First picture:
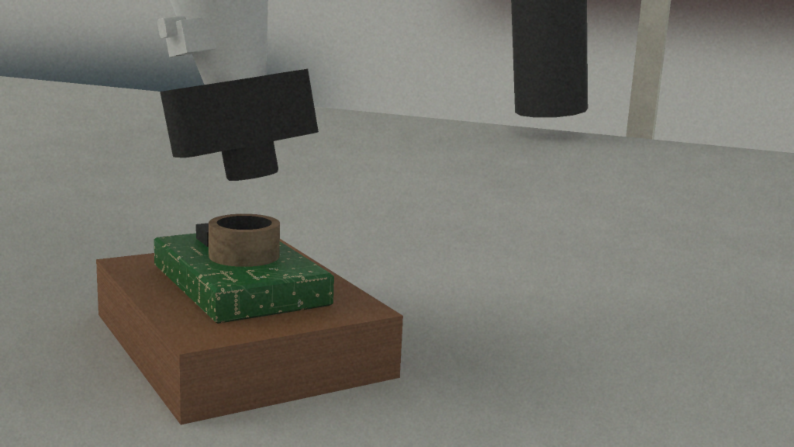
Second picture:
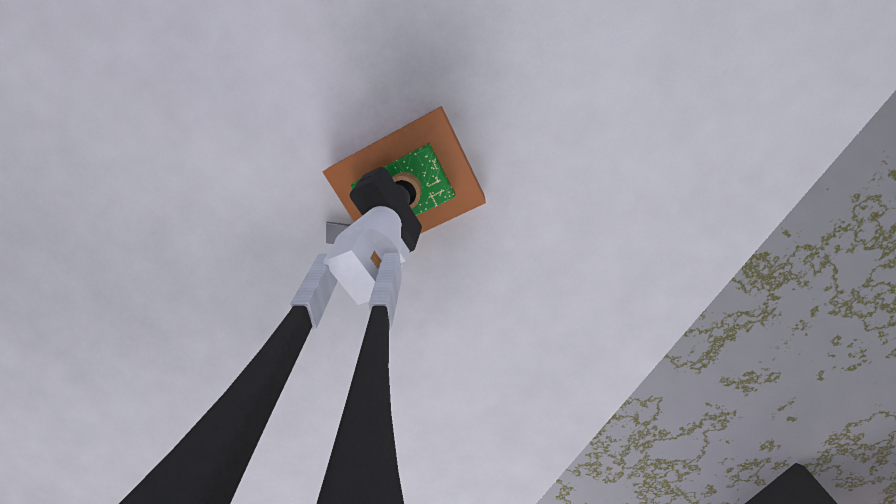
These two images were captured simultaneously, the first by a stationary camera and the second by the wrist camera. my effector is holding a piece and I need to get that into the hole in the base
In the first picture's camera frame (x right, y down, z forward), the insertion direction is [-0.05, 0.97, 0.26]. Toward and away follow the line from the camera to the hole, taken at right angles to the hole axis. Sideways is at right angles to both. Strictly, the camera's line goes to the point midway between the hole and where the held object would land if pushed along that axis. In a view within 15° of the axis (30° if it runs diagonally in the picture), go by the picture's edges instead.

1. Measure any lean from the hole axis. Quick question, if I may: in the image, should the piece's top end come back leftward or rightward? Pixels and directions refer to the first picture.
It should come back 11° rightward.
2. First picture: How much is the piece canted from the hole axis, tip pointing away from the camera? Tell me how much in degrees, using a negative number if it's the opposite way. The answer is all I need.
-6
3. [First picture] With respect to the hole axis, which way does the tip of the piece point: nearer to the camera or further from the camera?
Nearer
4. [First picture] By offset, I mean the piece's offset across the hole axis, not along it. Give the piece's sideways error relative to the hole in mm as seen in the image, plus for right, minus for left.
+2.6 mm
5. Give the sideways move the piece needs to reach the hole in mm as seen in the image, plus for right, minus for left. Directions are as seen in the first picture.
-2.6 mm
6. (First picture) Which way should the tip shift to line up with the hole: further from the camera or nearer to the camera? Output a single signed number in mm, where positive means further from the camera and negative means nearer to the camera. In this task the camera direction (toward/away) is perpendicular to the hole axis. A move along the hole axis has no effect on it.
-1.0
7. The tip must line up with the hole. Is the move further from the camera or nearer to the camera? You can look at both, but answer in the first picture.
Nearer
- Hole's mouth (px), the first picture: (244, 222)
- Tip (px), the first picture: (253, 175)
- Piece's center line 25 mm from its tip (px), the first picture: (238, 96)
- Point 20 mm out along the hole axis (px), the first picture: (244, 160)
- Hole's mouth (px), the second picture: (402, 193)
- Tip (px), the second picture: (396, 196)
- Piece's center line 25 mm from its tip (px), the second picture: (386, 217)
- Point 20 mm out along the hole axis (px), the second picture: (397, 202)
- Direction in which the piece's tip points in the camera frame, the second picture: [0.12, -0.57, 0.81]
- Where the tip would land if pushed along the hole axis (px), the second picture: (400, 189)
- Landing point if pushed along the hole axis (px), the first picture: (252, 221)
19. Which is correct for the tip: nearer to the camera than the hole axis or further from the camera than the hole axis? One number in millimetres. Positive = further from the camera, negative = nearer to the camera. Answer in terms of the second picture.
-1.5
